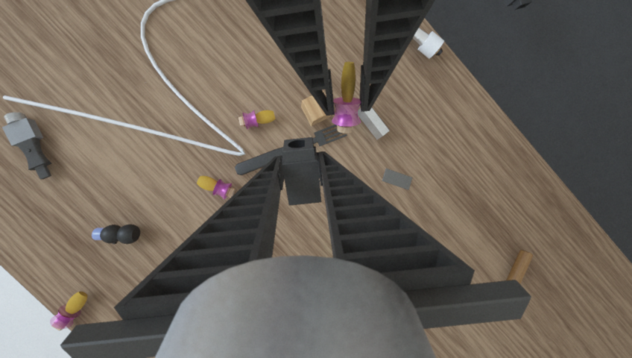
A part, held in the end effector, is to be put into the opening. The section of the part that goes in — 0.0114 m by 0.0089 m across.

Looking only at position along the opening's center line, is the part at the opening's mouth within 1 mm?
Yes

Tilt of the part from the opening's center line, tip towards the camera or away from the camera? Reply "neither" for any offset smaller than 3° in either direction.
neither

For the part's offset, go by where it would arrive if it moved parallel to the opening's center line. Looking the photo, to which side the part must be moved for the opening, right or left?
Left

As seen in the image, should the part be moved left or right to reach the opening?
Left

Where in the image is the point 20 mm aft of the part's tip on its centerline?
(347, 99)

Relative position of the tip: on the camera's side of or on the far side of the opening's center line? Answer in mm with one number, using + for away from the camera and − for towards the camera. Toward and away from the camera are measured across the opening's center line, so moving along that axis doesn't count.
15.3

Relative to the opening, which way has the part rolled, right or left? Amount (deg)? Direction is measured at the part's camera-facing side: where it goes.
Hard to tell from this view: somewhere between 14° left and 14° right. A closer look or another angle would help.

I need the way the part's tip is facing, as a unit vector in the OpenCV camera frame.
[0.01, 0.86, 0.51]

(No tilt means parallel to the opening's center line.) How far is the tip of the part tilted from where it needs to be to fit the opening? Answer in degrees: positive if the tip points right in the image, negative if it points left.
-4°

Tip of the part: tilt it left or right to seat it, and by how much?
Right by 4°

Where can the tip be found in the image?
(345, 130)

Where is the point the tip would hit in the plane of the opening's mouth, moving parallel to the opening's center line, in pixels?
(345, 130)
